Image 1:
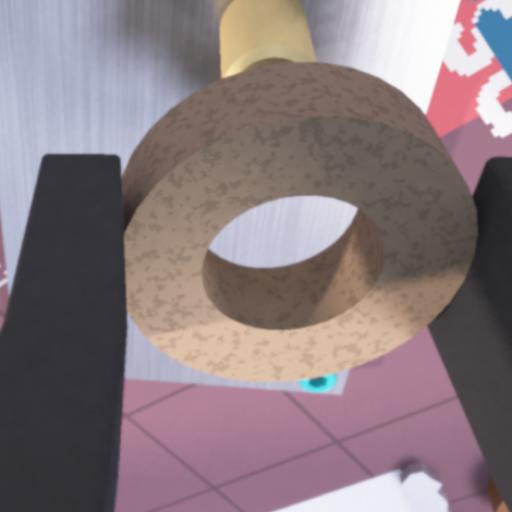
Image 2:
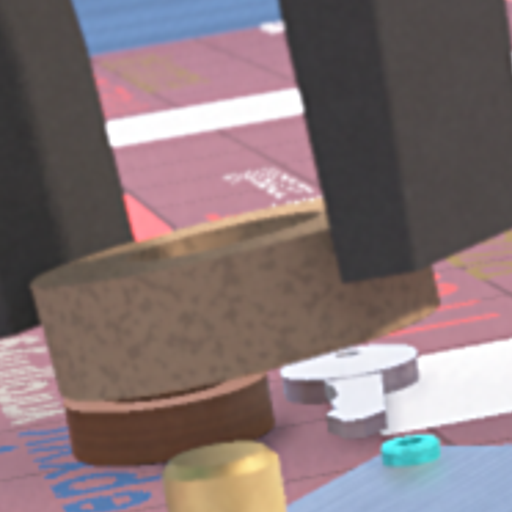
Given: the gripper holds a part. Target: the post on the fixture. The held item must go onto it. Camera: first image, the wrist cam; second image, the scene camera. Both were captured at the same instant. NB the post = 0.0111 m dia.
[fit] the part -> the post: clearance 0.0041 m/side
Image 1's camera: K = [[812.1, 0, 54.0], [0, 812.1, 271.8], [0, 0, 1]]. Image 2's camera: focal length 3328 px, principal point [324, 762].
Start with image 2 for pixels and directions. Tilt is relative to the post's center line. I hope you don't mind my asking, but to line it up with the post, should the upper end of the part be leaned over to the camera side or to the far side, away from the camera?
Camera side

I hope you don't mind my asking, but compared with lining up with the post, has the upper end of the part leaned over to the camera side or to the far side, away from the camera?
Far side

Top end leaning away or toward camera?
away

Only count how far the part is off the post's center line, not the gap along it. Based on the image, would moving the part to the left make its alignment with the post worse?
No

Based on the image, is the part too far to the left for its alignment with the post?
No

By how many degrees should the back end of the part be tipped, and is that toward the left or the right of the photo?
5°, toward the right.

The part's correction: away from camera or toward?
Toward the camera.

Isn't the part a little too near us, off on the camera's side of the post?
No
